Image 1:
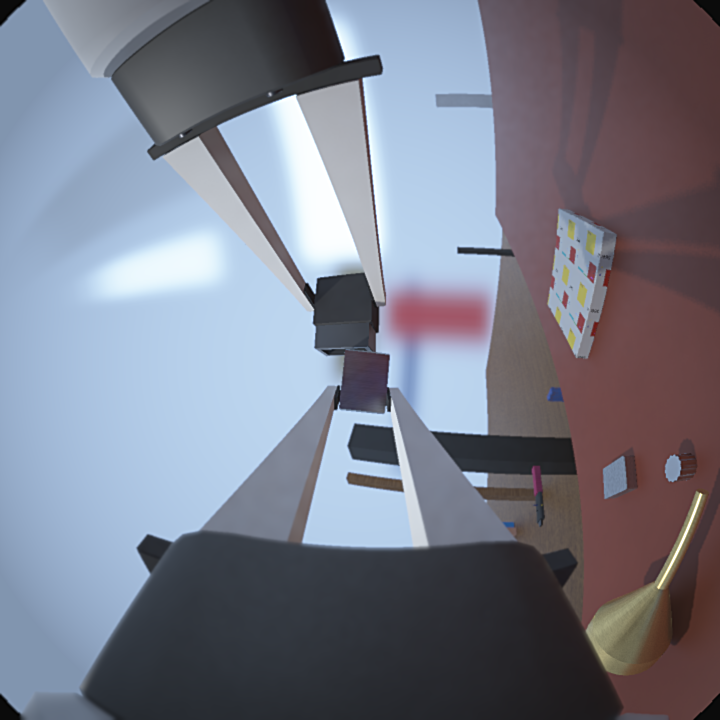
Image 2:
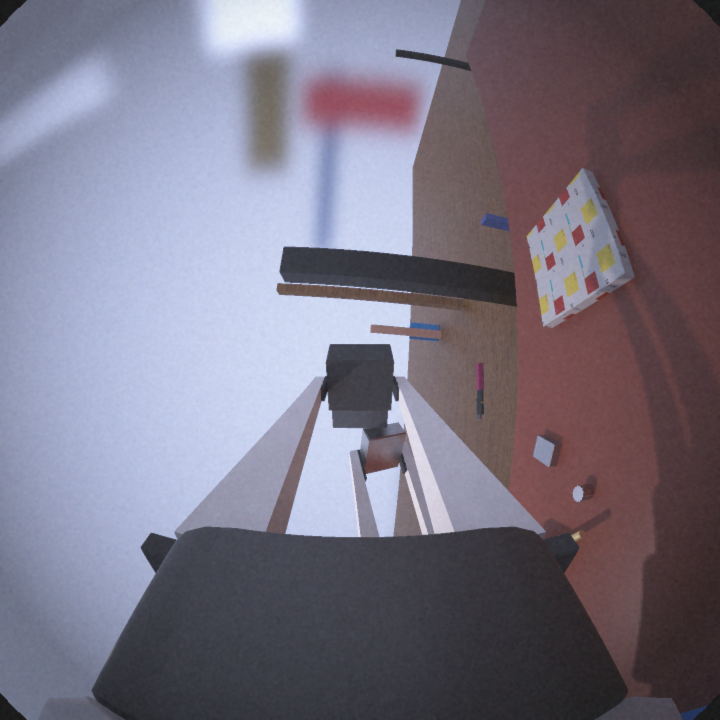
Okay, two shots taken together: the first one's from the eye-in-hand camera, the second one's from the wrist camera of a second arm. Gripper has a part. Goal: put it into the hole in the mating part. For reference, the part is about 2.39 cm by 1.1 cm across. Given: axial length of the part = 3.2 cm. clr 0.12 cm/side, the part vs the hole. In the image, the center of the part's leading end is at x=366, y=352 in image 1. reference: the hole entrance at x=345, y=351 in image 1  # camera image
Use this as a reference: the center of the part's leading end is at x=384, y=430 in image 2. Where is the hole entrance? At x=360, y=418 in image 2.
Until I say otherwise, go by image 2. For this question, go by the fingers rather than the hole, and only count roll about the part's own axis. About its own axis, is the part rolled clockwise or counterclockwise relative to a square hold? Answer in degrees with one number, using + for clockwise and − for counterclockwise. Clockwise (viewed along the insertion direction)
5

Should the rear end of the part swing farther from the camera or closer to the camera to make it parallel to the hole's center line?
closer

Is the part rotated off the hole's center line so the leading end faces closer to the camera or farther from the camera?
closer

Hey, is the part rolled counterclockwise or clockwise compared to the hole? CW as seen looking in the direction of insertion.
clockwise

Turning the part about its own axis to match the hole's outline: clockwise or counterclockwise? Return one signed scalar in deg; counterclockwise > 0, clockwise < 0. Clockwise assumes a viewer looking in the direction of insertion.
19

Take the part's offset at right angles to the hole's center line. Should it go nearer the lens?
No

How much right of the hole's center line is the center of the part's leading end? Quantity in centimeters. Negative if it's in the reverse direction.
1.5

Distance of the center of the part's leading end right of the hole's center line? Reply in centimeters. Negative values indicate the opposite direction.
1.5

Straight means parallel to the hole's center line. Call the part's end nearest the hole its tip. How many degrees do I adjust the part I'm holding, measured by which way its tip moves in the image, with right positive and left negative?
-5°

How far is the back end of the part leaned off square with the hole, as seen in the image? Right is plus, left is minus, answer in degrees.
-5°
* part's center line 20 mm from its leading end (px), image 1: x=363, y=389
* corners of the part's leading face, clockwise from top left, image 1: x=346, y=348, x=388, y=353, x=385, y=356, x=346, y=352
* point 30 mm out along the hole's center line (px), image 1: x=343, y=403
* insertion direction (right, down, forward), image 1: [0.03, -0.97, 0.22]
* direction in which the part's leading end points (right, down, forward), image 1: [0.10, -0.98, 0.16]
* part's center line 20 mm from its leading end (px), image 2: x=380, y=453
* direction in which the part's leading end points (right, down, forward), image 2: [0.08, -0.87, -0.49]
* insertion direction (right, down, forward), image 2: [0.00, -0.89, -0.45]
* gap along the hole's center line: 0.3 cm
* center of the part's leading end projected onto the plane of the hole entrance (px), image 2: x=384, y=426
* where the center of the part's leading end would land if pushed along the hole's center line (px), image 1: x=367, y=347
